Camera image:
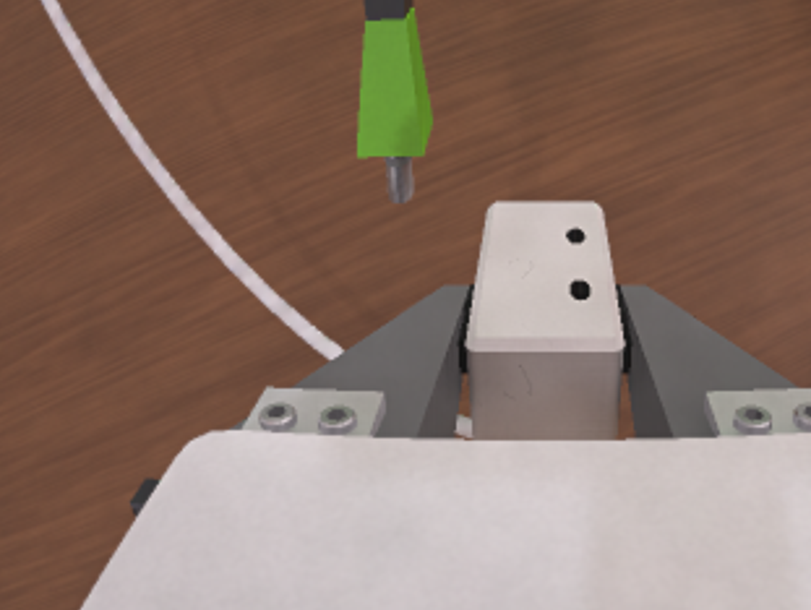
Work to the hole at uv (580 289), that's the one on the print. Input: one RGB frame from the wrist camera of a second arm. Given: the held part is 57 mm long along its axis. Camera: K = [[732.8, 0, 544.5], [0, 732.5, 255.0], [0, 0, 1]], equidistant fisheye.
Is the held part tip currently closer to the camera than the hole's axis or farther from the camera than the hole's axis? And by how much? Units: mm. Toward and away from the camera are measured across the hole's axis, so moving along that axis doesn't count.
14.8 mm closer
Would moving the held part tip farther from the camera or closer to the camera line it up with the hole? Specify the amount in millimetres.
14.8 mm farther
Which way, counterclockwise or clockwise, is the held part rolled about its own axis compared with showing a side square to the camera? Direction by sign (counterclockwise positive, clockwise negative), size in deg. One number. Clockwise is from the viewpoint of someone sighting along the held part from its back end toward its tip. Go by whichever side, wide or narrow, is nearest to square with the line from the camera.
-9
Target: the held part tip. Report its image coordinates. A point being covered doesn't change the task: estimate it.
x=401, y=194
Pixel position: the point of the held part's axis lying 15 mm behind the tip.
x=394, y=101
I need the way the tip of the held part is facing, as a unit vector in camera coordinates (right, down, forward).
[-0.01, 0.88, 0.47]
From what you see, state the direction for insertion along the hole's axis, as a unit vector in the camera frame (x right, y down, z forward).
[0.00, 0.88, 0.47]
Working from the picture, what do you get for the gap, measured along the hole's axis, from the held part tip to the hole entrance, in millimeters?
27.1
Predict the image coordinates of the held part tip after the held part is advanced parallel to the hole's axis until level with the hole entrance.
x=415, y=339
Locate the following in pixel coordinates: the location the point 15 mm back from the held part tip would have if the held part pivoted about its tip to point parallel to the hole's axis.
x=393, y=100
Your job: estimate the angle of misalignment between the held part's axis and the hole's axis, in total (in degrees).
1
